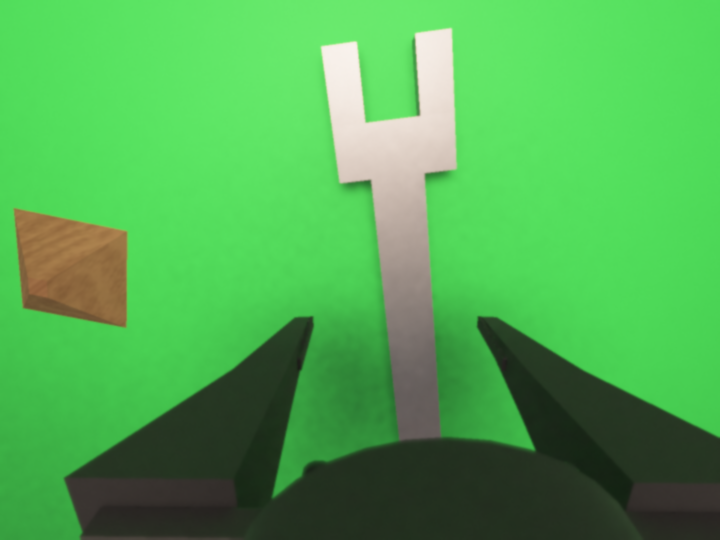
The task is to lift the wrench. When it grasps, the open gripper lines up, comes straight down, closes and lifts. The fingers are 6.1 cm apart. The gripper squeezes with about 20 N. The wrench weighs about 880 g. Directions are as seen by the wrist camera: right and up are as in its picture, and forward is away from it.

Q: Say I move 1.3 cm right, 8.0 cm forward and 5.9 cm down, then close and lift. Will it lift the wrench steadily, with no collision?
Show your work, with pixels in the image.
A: Open fingertips: (352, 405) and (458, 405)
Their height above the table: 0.8 cm
Way in: clear.
The fingers overlap it by 0.6 cm from their tips.
Width at the pads: 2.4 cm
Once gripped, the pads press on it head-on.
Weight: about 880 g
Center of mass: (409, 318), 5.6 cm horizontally from the middle of where it's gripped
That's more twist than the pads can resist.
Answer: No

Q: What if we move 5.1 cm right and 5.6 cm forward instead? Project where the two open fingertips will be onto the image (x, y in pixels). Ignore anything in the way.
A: (424, 306) and (542, 306)

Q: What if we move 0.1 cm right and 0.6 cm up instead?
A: (316, 304) and (480, 304)

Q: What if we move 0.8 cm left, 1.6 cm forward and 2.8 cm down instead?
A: (300, 382) and (446, 382)

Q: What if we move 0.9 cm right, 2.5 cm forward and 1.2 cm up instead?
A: (340, 286) and (479, 285)

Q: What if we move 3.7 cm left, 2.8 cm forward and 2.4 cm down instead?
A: (239, 366) and (375, 367)

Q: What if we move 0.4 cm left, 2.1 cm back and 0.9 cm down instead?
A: (293, 357) and (484, 357)

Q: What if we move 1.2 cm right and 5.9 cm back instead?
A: (337, 356) and (614, 356)
